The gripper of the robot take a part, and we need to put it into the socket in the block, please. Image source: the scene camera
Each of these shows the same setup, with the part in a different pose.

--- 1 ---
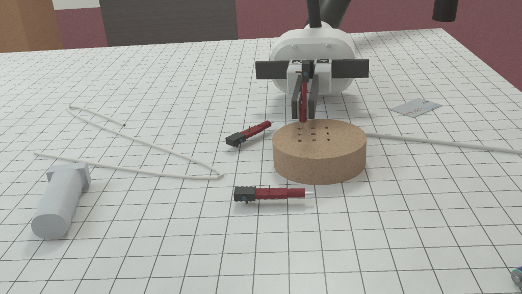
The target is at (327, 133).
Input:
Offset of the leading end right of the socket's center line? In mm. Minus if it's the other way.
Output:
-20.5

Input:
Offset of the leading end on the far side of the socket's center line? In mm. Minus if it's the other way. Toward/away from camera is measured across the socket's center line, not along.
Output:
+11.9

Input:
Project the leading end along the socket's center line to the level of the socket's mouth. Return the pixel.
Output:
(302, 128)

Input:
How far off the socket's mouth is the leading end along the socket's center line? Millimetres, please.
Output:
0.2 mm

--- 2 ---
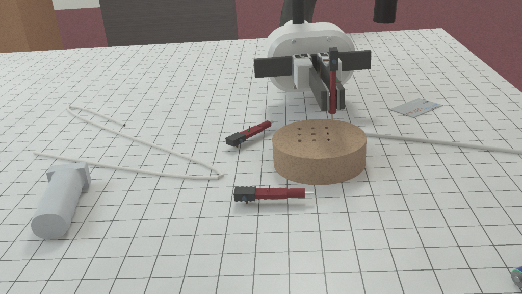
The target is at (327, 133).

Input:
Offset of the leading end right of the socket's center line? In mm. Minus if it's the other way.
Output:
+3.5

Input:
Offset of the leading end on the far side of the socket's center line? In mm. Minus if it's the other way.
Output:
-3.8

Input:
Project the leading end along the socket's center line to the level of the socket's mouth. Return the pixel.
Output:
(332, 135)

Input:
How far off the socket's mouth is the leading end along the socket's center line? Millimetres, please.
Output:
13.7 mm

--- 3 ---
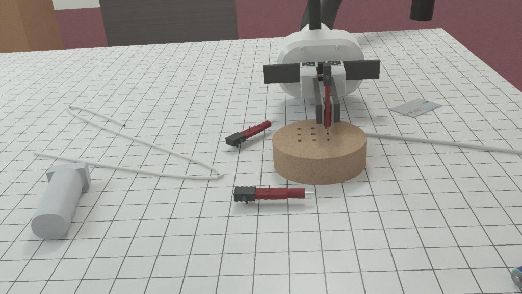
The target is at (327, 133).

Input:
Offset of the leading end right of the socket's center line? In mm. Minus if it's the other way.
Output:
0.0

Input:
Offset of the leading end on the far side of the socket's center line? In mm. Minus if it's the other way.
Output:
0.0

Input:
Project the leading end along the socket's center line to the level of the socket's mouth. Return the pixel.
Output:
(327, 133)

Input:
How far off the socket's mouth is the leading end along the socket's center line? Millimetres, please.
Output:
1.2 mm

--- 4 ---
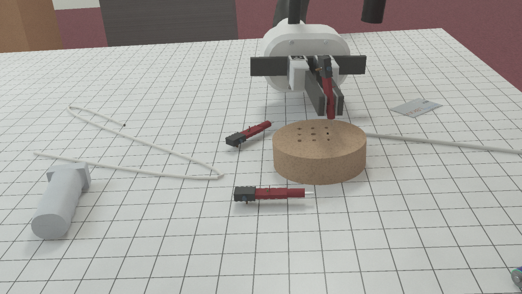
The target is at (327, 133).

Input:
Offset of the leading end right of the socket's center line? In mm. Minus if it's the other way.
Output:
+3.5

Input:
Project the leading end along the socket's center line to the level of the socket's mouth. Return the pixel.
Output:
(332, 133)

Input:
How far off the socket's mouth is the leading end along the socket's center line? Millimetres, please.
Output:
7.5 mm

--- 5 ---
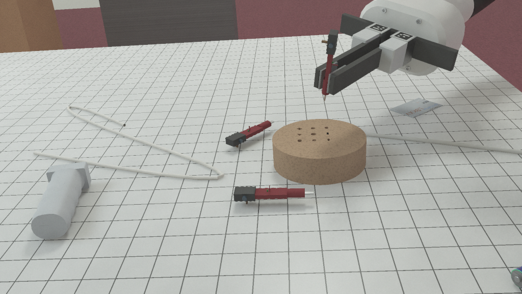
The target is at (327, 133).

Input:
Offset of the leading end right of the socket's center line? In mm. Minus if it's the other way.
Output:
-2.1

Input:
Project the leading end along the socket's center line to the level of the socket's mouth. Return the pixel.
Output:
(325, 133)

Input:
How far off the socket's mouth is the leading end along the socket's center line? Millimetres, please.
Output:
29.2 mm
